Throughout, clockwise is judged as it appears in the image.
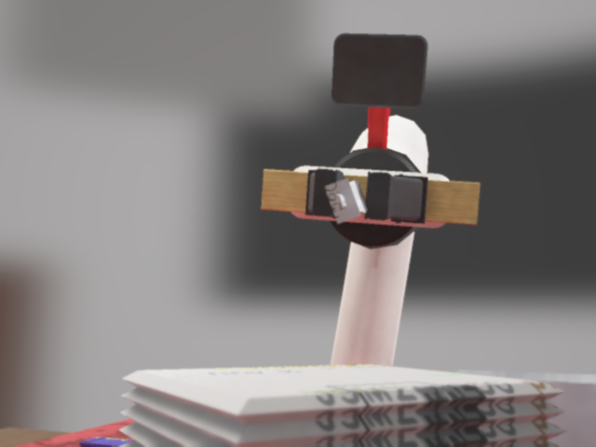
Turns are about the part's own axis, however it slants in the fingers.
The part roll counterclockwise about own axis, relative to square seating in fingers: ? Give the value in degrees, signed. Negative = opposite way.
24

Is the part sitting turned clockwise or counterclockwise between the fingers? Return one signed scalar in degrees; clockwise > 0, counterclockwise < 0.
-24
